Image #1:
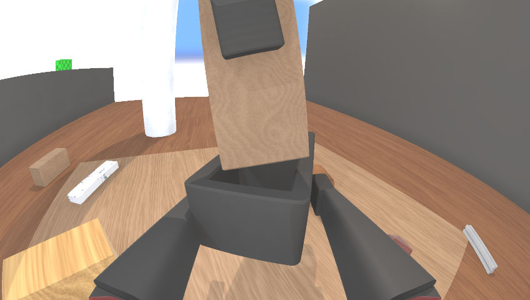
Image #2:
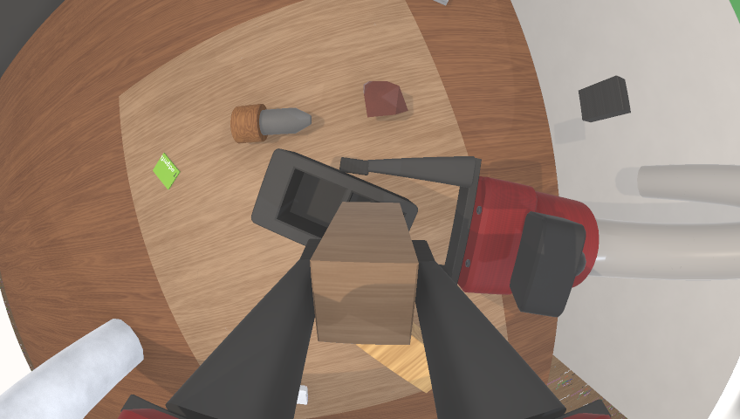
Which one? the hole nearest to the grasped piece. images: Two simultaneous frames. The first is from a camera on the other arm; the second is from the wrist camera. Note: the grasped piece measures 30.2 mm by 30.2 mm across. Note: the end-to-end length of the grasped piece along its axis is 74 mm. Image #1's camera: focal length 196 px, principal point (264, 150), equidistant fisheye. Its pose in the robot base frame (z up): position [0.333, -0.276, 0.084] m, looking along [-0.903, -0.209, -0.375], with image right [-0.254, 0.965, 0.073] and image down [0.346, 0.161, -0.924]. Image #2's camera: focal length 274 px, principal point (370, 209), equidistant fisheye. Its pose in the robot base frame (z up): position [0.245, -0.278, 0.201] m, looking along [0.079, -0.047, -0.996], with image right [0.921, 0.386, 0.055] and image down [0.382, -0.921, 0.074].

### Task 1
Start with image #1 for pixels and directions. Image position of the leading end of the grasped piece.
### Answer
(261, 150)

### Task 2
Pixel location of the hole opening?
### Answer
(257, 166)

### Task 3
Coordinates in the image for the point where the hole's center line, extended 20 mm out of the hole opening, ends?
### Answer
(257, 120)

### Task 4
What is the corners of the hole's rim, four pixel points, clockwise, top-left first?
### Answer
(207, 178), (237, 150), (298, 156), (289, 189)

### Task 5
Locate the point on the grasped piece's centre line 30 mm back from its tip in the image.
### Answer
(252, 76)

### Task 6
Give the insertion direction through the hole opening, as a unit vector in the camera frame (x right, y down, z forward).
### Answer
[0.00, 0.94, 0.34]

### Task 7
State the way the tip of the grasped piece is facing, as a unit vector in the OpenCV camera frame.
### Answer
[0.12, 0.94, 0.32]

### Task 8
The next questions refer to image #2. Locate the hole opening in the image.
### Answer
(367, 228)

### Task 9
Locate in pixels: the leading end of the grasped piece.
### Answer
(370, 229)

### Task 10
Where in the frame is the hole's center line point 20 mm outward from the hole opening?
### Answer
(367, 237)

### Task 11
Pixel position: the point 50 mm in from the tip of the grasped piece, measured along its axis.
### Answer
(366, 271)

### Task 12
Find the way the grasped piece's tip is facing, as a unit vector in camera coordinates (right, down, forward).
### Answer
[0.03, -0.25, 0.97]

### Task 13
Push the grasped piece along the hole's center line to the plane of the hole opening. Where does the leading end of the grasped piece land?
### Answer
(370, 226)

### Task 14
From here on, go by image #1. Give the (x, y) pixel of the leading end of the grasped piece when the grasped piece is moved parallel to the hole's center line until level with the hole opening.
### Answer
(262, 167)

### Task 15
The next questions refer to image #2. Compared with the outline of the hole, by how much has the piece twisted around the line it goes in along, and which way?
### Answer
Anticlockwise, 22.1°.

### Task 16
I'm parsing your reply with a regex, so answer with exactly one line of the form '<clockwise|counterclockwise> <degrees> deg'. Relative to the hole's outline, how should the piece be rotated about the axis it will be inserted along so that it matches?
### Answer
clockwise 22.1 deg

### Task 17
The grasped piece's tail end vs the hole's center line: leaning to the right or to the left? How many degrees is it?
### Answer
left, 2.0 deg

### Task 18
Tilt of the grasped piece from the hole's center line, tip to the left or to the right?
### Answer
right

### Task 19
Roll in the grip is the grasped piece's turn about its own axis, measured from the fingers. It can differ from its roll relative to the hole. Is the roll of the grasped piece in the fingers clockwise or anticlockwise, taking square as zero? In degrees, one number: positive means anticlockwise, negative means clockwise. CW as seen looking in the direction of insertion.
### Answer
+0.1

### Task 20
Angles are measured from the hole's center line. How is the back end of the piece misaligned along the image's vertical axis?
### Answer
Tilted down

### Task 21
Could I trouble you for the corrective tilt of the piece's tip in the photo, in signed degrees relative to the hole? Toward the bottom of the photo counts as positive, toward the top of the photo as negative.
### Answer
+6.2°

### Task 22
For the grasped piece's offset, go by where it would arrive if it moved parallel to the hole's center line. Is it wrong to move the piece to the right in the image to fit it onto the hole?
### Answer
Yes
